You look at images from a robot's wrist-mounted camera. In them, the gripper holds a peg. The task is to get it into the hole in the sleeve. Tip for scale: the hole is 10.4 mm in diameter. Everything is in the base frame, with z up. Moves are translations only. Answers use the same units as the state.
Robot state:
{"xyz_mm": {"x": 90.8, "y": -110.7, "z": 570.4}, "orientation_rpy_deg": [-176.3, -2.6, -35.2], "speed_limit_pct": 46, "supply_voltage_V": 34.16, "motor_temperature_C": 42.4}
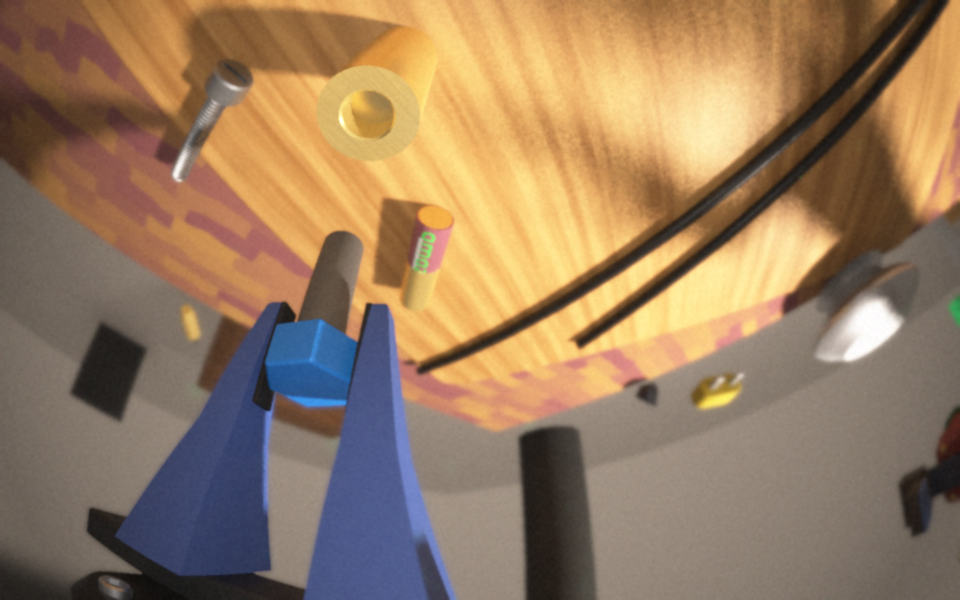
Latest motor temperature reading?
42.4 C
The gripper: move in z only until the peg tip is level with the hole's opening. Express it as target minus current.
{"x": 0.0, "y": 0.0, "z": -6.9}
